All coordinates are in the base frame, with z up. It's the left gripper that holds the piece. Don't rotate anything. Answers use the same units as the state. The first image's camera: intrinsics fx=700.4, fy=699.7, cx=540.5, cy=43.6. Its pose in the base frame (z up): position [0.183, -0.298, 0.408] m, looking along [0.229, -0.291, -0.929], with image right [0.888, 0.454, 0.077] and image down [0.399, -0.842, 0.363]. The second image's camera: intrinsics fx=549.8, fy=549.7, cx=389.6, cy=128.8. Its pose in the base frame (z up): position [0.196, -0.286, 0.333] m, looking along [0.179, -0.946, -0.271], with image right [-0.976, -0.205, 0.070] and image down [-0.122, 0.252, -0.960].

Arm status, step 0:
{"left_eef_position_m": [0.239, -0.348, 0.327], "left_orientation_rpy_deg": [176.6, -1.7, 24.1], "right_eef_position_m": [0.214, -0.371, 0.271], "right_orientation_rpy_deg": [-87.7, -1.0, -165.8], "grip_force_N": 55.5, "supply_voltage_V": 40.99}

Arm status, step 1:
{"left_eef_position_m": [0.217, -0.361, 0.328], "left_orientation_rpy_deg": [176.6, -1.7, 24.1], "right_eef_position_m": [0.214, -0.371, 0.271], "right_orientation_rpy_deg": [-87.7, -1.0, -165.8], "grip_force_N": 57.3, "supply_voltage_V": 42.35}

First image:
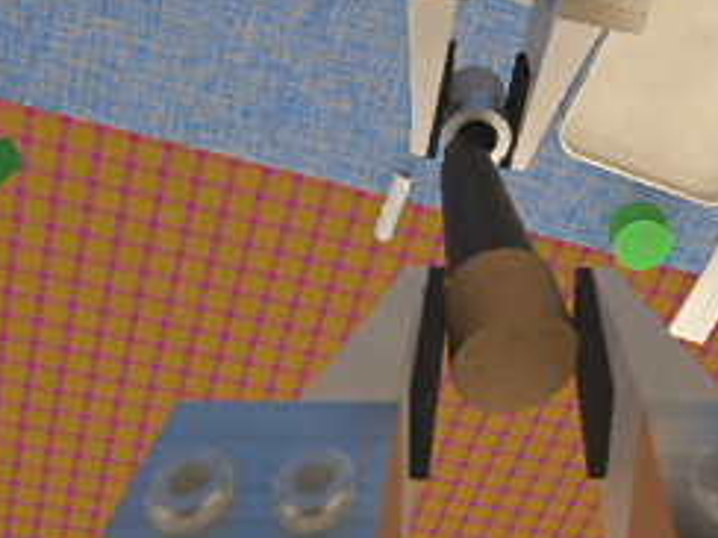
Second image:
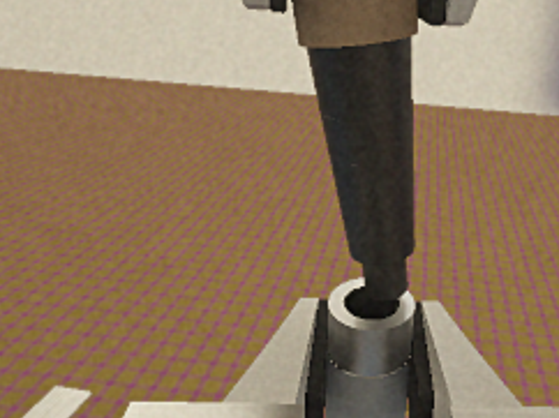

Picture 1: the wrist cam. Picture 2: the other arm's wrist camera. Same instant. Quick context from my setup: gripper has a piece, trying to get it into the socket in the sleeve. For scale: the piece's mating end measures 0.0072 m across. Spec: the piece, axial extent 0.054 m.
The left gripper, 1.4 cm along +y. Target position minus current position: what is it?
[0.000, 0.014, 0.000]
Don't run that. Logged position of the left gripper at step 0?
[0.239, -0.348, 0.327]
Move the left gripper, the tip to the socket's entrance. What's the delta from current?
[0.002, 0.003, -0.001]
